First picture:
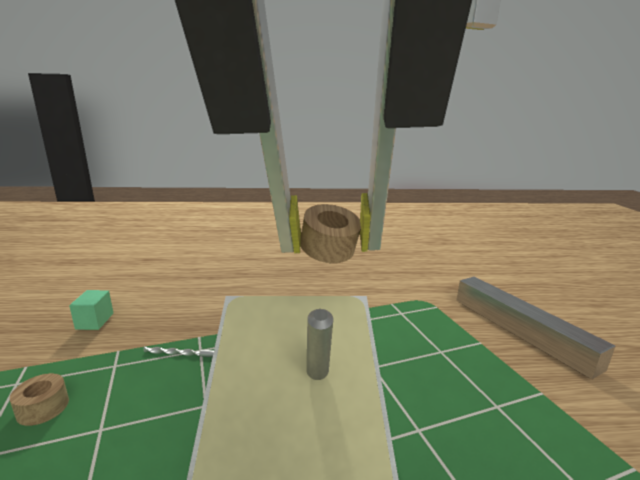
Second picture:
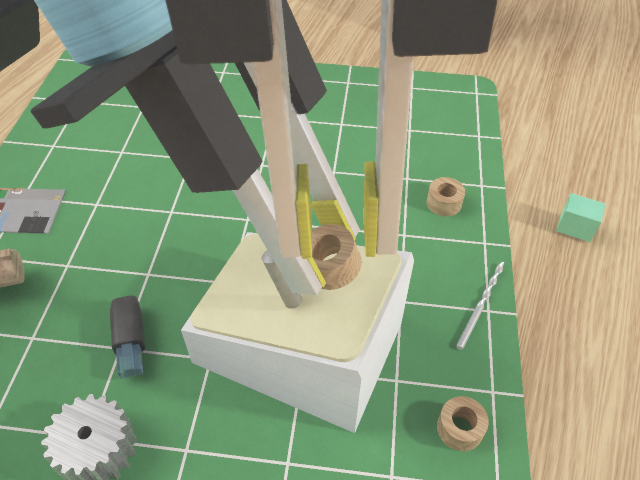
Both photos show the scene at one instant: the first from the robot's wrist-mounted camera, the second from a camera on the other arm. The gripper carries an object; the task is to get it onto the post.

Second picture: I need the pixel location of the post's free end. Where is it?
(269, 252)

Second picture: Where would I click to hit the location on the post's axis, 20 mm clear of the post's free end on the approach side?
(253, 219)

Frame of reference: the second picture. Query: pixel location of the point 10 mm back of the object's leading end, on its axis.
(327, 251)

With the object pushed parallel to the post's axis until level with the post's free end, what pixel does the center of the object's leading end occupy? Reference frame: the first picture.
(326, 249)

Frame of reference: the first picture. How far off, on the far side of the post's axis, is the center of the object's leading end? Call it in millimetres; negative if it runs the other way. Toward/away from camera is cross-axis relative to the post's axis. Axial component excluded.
34.2

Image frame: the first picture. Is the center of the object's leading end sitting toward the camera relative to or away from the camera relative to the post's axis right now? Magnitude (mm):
34.2 mm away

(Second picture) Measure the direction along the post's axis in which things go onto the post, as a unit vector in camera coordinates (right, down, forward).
[0.28, 0.70, 0.65]

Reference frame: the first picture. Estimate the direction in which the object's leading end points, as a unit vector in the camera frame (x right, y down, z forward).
[-0.17, 0.80, 0.57]

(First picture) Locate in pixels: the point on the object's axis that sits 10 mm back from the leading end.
(331, 225)

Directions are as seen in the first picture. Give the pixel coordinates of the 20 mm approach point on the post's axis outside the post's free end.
(323, 272)

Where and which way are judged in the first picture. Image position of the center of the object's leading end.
(327, 245)

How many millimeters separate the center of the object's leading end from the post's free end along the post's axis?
1.8 mm

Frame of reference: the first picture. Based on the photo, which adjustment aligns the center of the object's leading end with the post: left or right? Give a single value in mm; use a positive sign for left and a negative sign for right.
0.9

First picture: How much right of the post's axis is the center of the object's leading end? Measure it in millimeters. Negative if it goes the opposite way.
0.9

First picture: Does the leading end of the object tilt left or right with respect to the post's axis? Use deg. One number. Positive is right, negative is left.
-7

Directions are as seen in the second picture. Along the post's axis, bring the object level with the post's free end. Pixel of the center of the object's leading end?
(335, 269)

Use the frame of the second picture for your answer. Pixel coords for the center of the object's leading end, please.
(334, 266)

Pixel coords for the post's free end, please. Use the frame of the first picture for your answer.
(320, 314)

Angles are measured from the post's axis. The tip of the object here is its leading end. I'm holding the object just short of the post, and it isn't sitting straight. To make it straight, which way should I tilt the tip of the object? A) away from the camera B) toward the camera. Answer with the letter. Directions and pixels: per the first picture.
A

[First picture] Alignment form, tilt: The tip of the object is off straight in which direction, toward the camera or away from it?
The tip is off straight by 4° toward the camera.
